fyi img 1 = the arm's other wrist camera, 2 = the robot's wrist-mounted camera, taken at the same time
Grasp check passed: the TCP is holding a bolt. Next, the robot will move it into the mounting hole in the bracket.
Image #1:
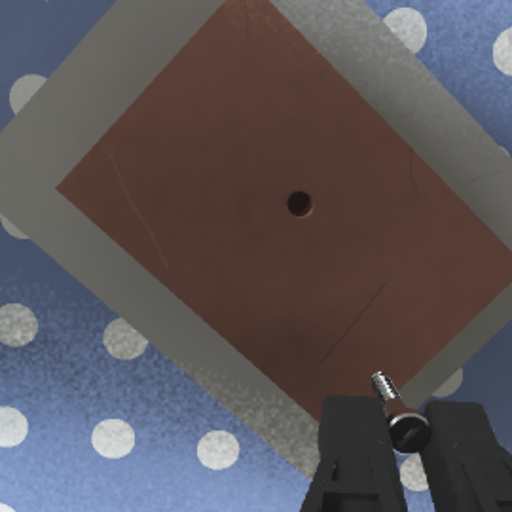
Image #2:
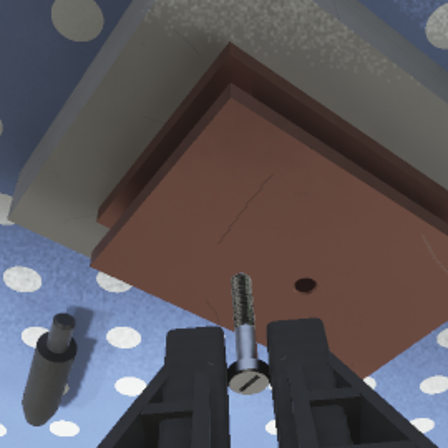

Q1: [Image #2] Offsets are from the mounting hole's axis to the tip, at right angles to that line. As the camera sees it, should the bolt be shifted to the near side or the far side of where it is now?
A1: the far side

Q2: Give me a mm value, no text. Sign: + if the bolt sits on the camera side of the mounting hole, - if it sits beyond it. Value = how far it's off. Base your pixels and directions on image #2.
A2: 22.4

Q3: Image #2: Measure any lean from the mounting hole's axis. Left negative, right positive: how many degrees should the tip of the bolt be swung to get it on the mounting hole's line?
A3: 2°

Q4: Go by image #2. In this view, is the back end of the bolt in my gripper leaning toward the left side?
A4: No

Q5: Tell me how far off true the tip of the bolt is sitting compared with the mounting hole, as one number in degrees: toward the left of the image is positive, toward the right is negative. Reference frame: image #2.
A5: 2°

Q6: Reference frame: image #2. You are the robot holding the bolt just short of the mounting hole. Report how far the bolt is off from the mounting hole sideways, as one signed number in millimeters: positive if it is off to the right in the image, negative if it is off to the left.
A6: -10.4 mm

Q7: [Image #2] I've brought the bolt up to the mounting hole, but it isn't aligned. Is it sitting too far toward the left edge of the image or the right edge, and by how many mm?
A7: The left edge, 10.4 mm
